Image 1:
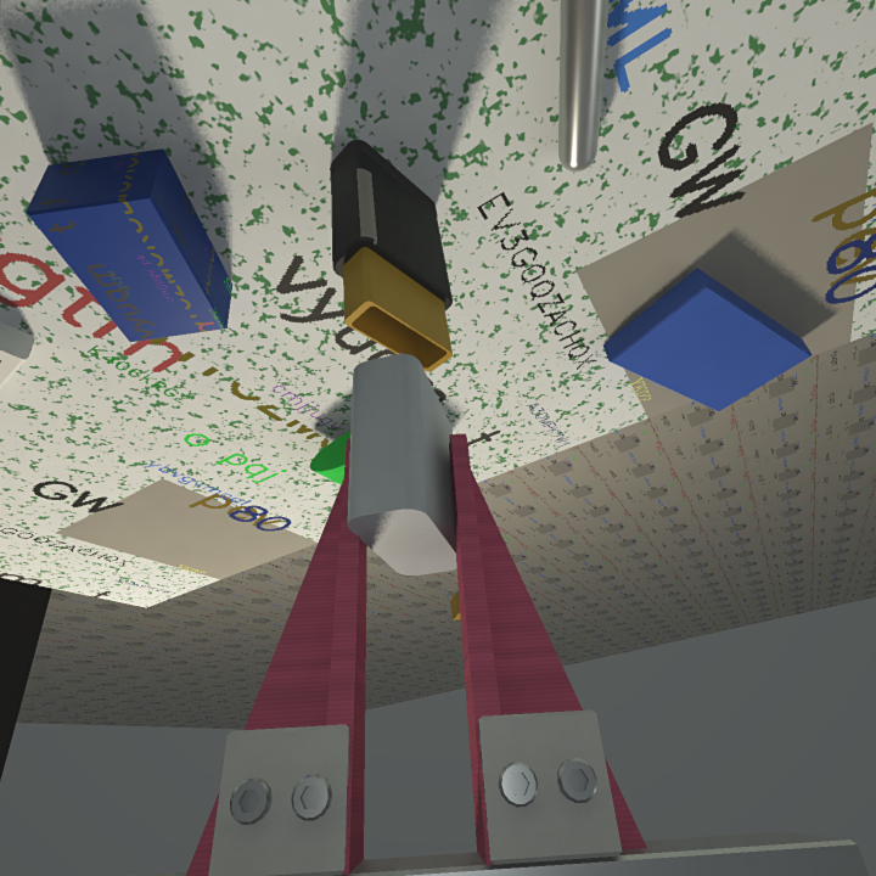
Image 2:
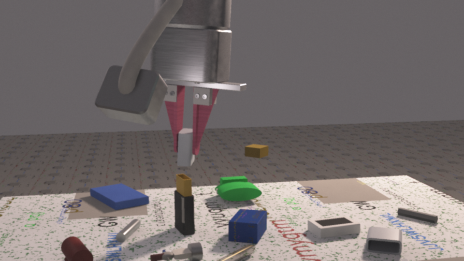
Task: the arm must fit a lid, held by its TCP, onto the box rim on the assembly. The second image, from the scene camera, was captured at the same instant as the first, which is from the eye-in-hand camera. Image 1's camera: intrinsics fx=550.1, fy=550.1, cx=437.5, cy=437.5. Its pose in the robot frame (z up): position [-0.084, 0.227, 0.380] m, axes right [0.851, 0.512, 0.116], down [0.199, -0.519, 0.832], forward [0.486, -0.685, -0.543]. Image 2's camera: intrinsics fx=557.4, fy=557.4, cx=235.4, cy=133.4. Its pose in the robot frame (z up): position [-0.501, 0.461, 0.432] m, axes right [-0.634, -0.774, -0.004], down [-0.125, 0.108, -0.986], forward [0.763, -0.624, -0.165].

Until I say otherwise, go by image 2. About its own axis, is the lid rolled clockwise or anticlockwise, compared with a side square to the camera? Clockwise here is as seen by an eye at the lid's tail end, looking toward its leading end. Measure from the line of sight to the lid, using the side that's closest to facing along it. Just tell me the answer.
clockwise
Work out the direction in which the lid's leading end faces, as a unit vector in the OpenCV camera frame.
[-0.06, 0.98, 0.18]
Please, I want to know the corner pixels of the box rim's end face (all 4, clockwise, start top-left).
(175, 174), (183, 173), (191, 179), (183, 180)
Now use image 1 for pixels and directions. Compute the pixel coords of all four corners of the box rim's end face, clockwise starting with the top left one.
(342, 322), (368, 299), (455, 354), (429, 373)
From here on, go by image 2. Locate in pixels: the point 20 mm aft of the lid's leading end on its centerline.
(186, 143)
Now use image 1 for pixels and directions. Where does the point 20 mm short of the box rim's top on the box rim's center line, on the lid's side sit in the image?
(409, 411)
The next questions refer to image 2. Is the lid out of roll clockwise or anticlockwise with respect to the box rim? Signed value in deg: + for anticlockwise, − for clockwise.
-27.8
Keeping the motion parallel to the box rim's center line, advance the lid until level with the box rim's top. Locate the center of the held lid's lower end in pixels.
(186, 175)
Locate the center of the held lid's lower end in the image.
(185, 162)
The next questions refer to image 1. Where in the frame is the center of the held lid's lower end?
(406, 402)
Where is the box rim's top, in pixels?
(401, 339)
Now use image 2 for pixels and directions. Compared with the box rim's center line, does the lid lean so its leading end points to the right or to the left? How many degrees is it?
left, 3.5°
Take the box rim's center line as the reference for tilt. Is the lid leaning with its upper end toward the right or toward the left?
Its upper end is leaning toward the right.
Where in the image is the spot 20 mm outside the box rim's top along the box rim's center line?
(183, 157)
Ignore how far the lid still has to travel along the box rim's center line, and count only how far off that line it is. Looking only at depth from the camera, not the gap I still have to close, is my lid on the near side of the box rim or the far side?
It's on the far side.
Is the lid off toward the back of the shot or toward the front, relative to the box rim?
Toward the back
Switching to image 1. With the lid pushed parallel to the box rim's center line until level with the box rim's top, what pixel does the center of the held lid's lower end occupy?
(401, 356)
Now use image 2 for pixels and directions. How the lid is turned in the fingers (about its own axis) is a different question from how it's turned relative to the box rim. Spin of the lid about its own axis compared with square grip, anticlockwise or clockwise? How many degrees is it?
anticlockwise, 16.4°
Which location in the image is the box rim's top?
(183, 176)
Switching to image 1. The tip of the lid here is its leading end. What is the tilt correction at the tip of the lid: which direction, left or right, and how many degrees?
Left, 3.6°
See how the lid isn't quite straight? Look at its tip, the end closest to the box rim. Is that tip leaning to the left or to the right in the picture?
Right
